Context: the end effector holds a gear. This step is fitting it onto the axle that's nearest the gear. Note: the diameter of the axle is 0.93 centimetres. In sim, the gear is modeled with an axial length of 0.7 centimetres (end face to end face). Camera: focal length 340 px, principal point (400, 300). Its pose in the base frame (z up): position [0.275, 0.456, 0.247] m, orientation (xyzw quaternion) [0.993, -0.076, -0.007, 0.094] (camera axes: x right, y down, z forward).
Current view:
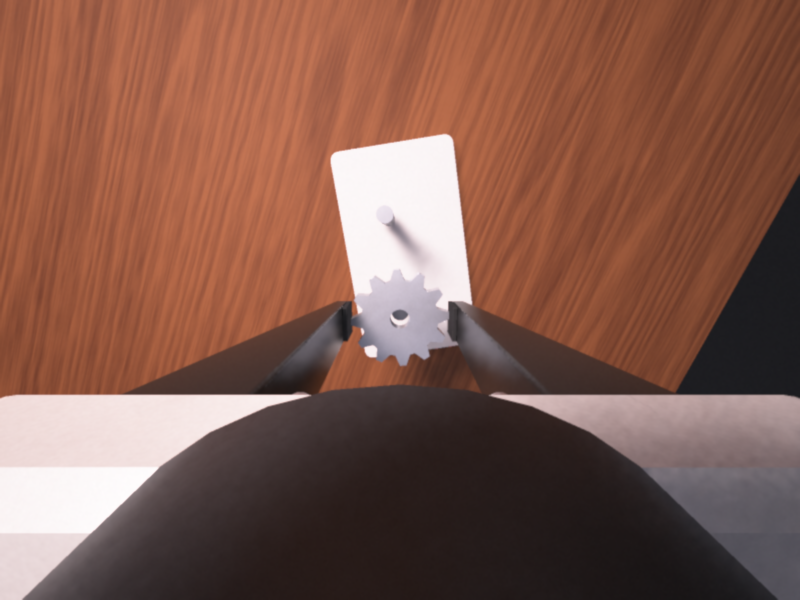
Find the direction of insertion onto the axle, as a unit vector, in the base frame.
[0.00, 0.00, -1.00]

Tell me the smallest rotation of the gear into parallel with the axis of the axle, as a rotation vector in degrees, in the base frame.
[0, 1, 0]

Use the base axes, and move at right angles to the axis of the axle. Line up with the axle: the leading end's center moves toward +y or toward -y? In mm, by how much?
+y, 1 mm

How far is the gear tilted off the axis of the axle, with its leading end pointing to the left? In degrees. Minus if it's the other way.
-1

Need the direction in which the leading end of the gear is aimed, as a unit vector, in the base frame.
[0.01, 0.00, -1.00]

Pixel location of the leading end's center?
(400, 315)

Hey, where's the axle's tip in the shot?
(400, 312)

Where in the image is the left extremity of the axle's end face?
(391, 312)

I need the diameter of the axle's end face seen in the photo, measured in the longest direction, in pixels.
17 px

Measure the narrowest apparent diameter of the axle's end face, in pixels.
16 px

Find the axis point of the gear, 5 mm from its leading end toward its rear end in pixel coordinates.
(399, 318)

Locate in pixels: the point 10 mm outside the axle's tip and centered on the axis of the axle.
(400, 316)

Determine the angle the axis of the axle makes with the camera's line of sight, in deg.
13 degrees

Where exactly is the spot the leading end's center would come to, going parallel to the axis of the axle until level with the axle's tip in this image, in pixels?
(400, 313)

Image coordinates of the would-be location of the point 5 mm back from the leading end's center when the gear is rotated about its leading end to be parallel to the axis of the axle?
(400, 318)

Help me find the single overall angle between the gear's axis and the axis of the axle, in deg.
1 degree
